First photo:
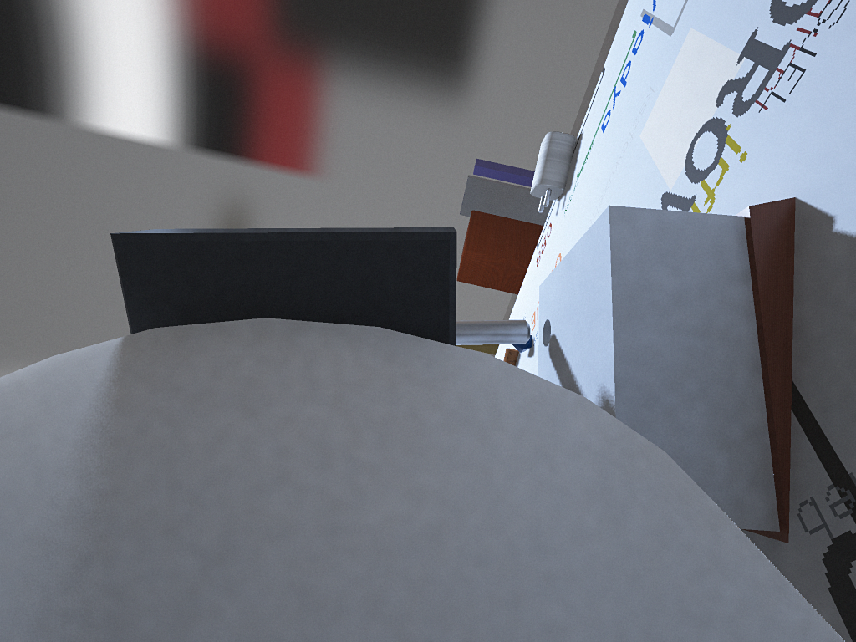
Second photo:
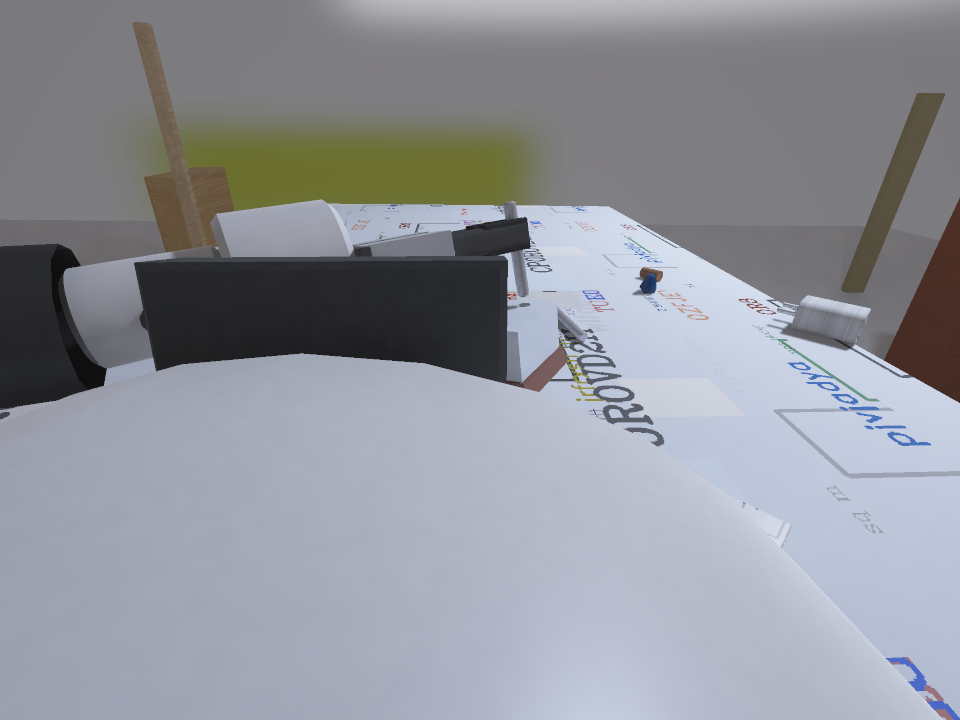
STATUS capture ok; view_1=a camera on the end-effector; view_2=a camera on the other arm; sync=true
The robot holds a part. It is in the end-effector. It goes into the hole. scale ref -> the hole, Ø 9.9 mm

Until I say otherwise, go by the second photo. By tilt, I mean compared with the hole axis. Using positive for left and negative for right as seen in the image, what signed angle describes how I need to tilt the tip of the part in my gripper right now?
4.4°

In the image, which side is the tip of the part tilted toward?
Right

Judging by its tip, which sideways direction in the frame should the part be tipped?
Left

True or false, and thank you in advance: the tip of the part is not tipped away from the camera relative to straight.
True

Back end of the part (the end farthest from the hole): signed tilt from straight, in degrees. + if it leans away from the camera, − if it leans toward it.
3.2°

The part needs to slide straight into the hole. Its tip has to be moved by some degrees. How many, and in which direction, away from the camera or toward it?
3.2 degrees, away from the camera.
